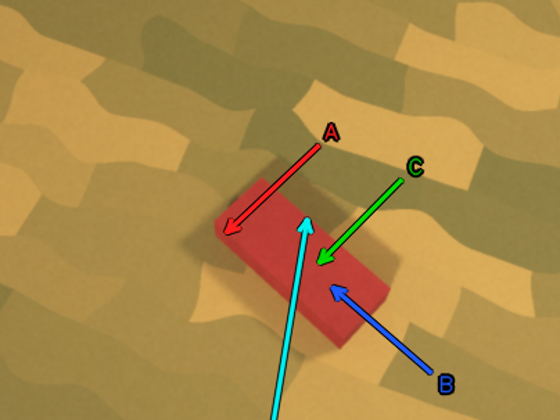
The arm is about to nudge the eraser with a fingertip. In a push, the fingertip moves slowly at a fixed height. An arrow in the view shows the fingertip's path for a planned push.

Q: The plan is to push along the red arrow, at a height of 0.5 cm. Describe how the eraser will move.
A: It slides, and turns counterclockwise by about 40° (seen from above).
